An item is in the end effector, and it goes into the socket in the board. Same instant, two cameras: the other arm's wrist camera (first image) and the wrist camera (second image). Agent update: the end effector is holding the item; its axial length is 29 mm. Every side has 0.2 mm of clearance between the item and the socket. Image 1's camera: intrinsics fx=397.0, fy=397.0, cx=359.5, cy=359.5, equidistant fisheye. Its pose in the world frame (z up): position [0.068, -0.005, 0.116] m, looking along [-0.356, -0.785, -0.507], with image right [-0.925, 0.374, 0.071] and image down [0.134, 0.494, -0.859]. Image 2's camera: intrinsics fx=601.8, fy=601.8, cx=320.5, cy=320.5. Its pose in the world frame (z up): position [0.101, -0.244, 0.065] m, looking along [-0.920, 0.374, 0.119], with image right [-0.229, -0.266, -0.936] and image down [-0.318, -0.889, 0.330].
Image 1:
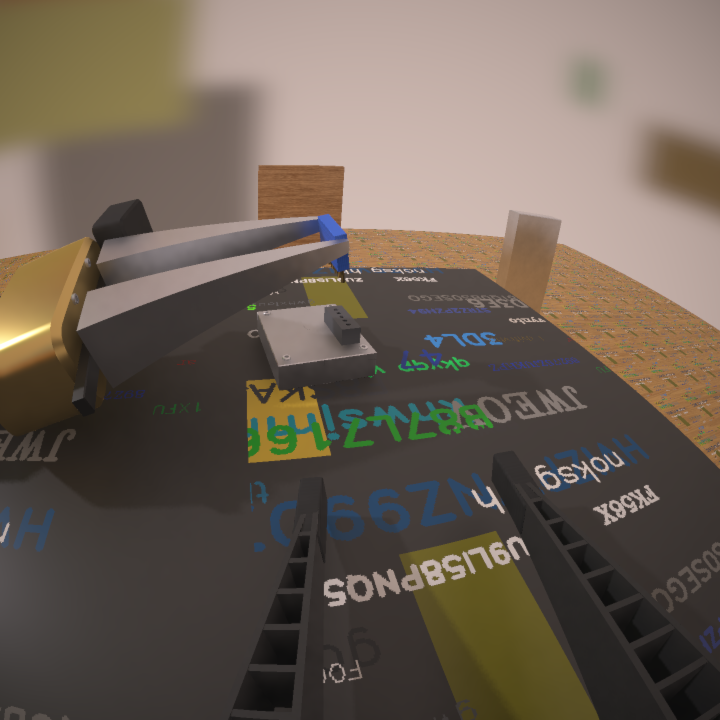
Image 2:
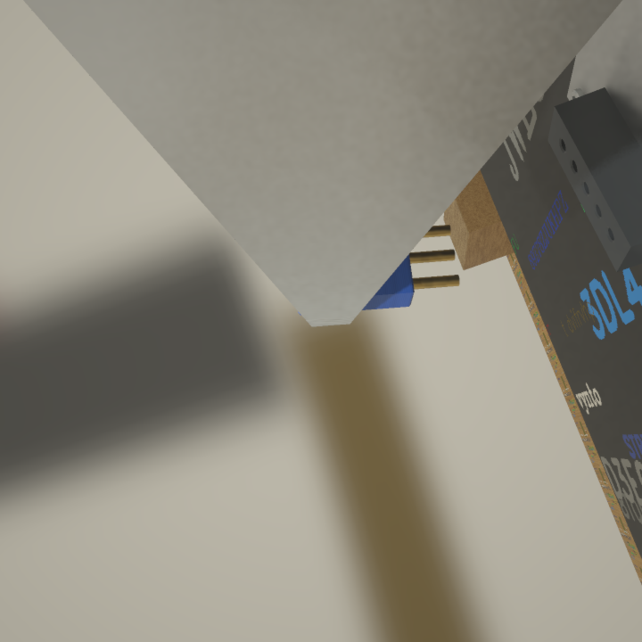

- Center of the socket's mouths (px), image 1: (341, 316)
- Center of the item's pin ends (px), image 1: (336, 272)
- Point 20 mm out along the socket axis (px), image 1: (343, 283)
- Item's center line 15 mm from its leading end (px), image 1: (333, 248)
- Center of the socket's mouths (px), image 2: (585, 188)
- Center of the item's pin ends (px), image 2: (449, 230)
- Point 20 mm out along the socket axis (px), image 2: (480, 226)
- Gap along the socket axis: 26 mm
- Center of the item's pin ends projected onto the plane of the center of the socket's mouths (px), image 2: (591, 179)
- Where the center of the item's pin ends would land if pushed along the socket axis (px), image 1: (334, 316)
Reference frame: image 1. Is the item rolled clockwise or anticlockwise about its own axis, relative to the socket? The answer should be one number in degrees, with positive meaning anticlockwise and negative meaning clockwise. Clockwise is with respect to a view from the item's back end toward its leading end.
1
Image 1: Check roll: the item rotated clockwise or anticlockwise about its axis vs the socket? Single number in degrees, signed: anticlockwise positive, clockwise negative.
1
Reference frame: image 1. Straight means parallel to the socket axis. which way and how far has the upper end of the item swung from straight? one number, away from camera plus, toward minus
-15°
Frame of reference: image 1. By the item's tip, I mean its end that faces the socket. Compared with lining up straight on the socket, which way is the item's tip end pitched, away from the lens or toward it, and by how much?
Away from the lens, 15°
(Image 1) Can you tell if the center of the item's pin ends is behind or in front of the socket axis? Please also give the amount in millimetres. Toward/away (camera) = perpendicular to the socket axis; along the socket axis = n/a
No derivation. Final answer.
1 mm in front
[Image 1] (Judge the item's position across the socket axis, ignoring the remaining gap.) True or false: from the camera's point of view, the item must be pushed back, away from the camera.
True
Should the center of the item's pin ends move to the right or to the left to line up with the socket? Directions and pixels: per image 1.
Right
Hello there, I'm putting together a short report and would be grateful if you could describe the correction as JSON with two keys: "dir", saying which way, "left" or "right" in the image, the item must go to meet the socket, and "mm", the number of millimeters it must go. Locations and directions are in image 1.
{"dir": "right", "mm": 4}
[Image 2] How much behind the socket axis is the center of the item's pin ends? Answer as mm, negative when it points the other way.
-4
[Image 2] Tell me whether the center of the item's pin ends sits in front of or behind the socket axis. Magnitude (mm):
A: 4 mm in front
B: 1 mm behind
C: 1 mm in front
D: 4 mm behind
A
